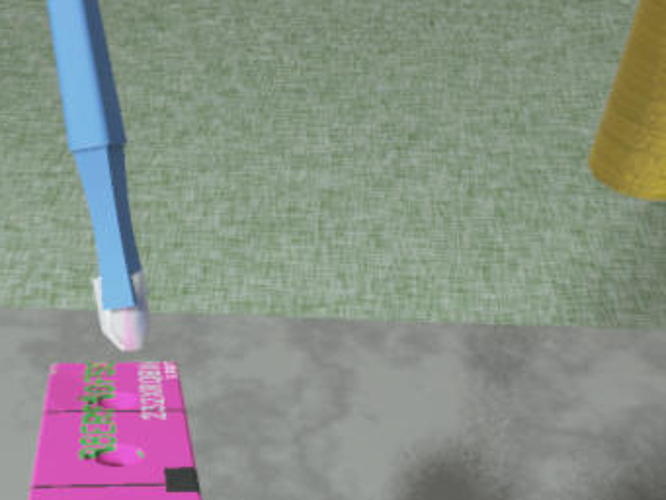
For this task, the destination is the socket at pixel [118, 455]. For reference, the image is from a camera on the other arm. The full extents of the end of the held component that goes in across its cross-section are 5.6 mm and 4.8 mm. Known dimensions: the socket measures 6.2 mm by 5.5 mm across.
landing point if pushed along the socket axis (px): [135, 426]
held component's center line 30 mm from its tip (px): [83, 56]
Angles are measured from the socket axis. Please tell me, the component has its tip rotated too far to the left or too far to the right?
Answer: Too far to the right.
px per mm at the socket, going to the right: 9.3
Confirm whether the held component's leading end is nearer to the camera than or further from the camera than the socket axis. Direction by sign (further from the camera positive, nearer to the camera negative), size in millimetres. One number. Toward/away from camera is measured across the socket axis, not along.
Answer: +8.0
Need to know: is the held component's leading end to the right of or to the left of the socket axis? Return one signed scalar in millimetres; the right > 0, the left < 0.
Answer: +2.0
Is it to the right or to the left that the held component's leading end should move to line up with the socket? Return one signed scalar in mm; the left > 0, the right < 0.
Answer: +2.0
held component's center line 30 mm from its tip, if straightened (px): [132, 51]
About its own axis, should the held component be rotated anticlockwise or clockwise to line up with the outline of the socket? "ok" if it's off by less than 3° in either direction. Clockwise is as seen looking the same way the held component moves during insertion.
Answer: anticlockwise
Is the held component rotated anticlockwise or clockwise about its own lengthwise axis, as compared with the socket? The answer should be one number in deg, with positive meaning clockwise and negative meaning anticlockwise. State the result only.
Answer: +14
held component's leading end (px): [134, 348]
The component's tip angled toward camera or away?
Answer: toward
